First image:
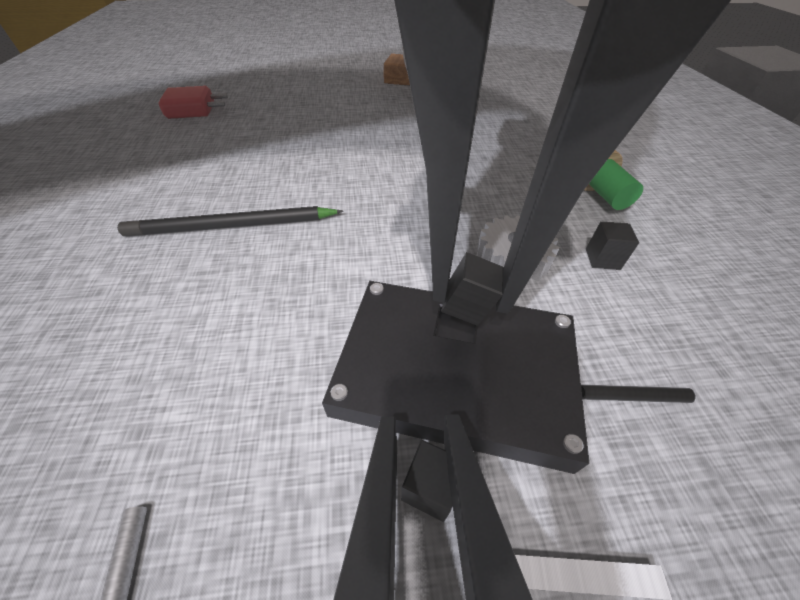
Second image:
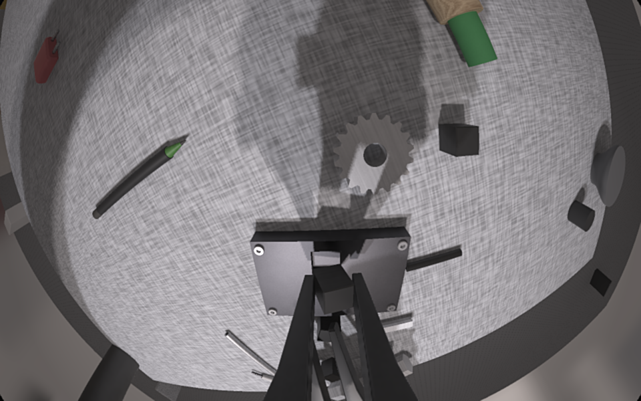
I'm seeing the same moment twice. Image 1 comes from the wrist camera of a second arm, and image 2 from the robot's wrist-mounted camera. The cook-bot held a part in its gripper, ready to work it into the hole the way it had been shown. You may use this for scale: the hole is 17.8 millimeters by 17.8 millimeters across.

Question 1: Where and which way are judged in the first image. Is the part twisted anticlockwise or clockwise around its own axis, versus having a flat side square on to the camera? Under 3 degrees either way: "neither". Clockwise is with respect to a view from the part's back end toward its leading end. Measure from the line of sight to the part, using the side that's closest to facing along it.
anticlockwise
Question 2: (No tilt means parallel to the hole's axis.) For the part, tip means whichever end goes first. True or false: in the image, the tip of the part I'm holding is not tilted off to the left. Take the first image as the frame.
False
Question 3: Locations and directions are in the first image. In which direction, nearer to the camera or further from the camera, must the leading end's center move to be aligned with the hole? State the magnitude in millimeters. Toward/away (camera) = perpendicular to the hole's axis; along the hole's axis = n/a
further, 0.2 mm
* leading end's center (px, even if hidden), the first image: [460, 305]
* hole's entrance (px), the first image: [456, 323]
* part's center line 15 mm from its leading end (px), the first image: [476, 283]
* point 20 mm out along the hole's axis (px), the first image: [462, 295]
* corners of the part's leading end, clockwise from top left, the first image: [446, 287], [477, 299], [475, 324], [442, 312]
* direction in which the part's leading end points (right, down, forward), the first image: [-0.30, 0.61, 0.74]
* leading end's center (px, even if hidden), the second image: [326, 277]
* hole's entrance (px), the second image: [326, 263]
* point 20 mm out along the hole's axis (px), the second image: [326, 284]
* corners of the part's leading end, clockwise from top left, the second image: [313, 269], [338, 263], [339, 284], [314, 289]
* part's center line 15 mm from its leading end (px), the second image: [334, 292]
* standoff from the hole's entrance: 13.2 mm
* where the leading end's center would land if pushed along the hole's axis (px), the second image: [326, 264]
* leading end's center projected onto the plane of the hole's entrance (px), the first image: [456, 323]
